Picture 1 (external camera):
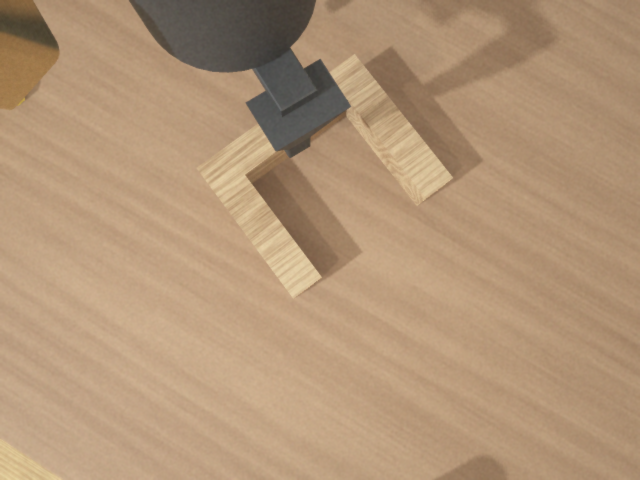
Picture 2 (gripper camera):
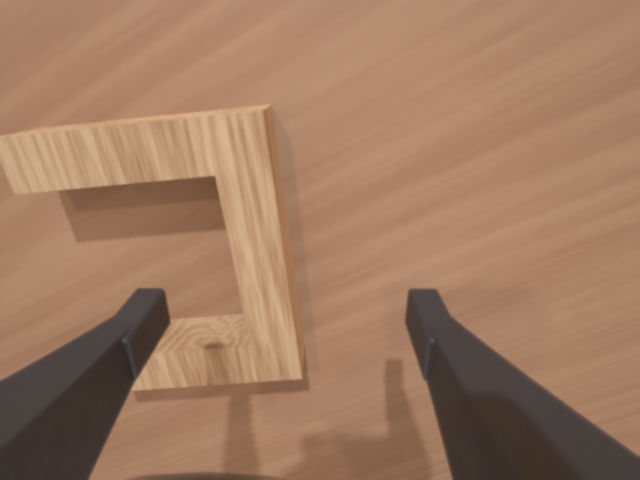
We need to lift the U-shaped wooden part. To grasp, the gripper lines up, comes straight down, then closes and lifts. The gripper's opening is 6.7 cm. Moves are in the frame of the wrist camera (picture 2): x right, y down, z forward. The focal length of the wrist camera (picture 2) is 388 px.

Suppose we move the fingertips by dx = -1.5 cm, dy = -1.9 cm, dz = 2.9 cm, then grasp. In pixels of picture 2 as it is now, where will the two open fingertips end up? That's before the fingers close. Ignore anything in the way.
(156, 239) and (344, 239)

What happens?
The fingers miss it, and close on air.

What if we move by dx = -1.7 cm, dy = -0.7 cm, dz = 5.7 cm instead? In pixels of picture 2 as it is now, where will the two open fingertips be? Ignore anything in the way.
(181, 267) and (337, 267)

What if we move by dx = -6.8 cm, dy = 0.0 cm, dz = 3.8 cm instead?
(28, 289) and (205, 289)
